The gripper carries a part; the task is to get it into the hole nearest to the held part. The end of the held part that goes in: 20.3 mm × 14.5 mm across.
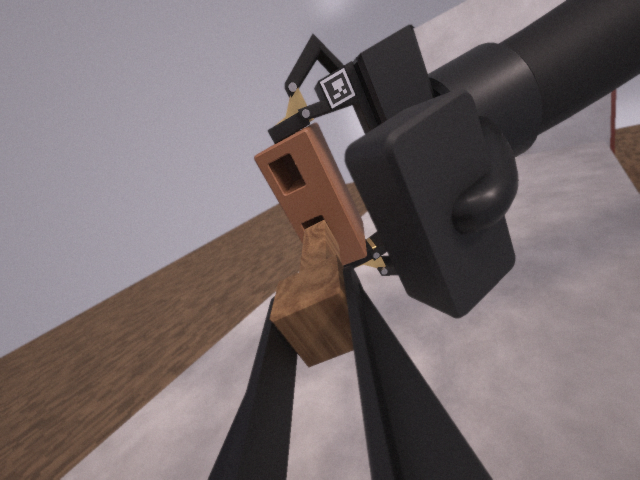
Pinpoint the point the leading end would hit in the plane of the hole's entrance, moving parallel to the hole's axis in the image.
(322, 232)

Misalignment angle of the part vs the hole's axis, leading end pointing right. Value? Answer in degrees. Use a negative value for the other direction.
-5

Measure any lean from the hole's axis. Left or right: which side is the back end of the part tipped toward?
Right

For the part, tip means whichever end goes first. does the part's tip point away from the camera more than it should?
yes

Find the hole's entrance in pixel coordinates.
(318, 233)

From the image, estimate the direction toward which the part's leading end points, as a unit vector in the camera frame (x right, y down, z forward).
[0.00, -0.43, 0.90]

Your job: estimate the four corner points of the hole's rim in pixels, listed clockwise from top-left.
(300, 224), (321, 215), (335, 242), (315, 249)

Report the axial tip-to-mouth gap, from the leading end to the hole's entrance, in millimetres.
6.4 mm

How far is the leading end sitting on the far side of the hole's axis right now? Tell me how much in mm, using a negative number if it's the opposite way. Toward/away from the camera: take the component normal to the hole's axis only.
-1.0

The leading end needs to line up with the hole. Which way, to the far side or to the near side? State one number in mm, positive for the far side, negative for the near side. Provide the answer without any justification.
1.0

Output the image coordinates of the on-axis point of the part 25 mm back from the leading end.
(322, 256)

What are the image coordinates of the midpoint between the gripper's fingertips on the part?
(320, 290)

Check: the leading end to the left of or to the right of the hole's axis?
Right

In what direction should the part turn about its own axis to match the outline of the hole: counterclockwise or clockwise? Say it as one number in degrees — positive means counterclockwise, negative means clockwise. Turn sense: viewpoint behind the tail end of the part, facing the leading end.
-2

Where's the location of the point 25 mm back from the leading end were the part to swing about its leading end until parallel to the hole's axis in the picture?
(317, 256)

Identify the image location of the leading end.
(321, 236)
